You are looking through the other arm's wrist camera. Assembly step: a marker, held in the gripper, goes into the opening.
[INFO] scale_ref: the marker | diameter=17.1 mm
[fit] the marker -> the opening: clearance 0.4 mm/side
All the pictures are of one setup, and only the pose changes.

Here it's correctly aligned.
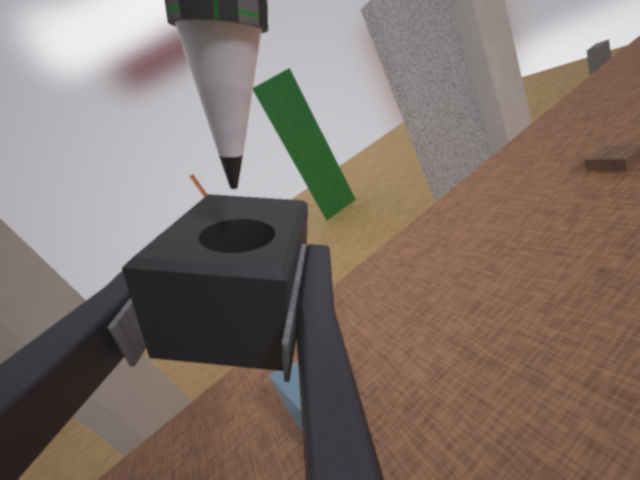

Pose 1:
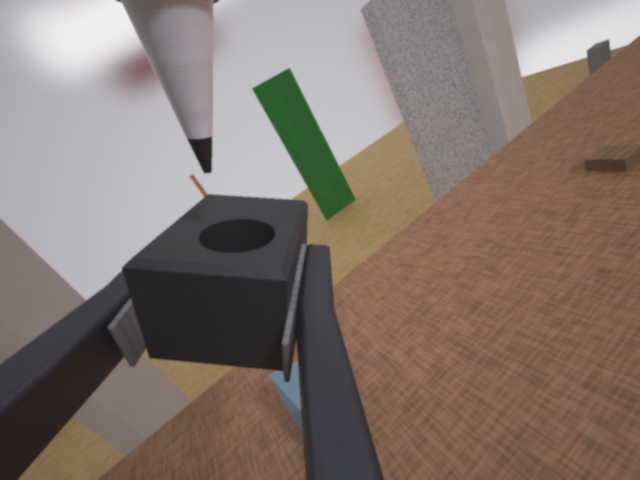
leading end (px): (207, 172)
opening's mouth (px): (237, 234)
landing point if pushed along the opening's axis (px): (215, 235)
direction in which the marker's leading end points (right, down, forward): [0.05, 0.88, 0.48]

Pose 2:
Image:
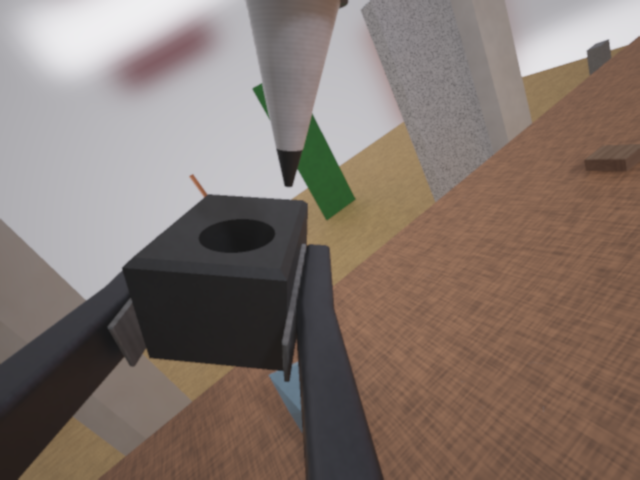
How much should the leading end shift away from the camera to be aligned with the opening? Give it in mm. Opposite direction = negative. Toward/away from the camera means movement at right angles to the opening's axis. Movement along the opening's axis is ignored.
8.9
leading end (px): (288, 186)
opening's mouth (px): (237, 234)
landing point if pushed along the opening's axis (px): (288, 249)
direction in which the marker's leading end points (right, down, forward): [-0.06, 0.88, 0.46]

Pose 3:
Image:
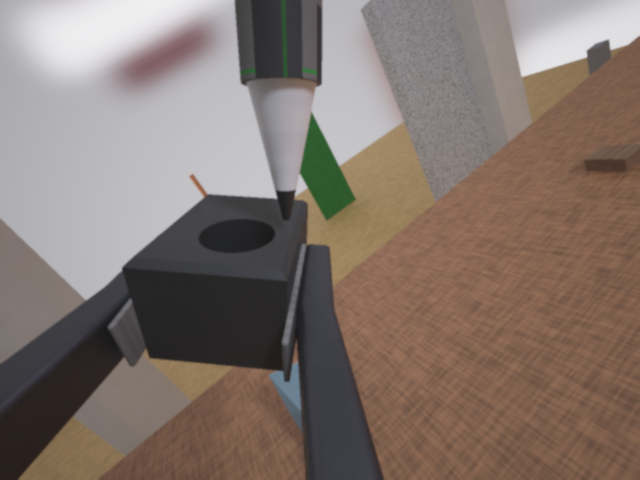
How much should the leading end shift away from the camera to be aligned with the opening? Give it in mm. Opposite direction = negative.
-0.5
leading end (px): (286, 219)
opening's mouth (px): (237, 234)
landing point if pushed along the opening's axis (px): (286, 231)
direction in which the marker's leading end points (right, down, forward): [0.00, 0.95, 0.32]

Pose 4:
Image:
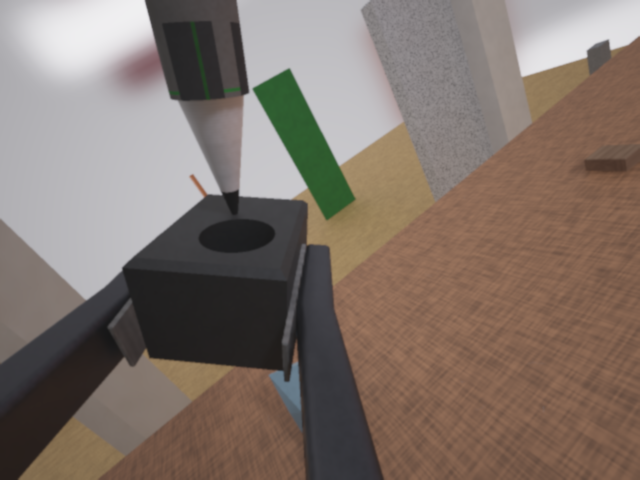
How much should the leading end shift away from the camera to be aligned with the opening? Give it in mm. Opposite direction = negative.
-12.3
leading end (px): (234, 213)
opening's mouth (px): (237, 234)
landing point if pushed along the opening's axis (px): (235, 214)
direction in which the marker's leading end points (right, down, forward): [0.04, 0.85, 0.53]

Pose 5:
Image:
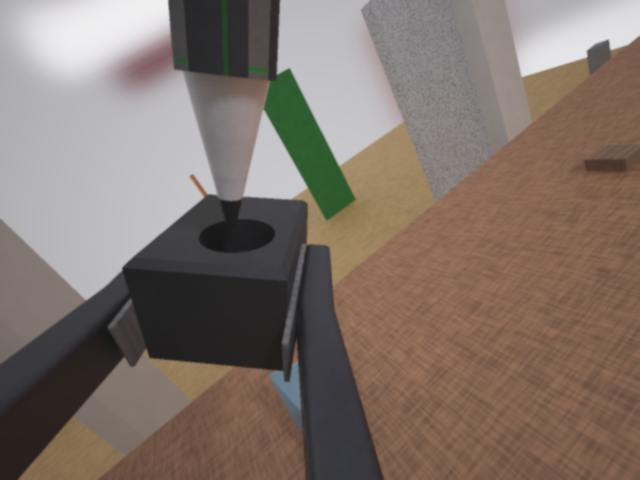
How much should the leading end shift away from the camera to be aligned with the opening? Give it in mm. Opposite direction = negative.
4.9
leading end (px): (231, 228)
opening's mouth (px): (237, 234)
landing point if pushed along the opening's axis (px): (232, 244)
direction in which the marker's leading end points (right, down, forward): [-0.10, 0.88, 0.46]
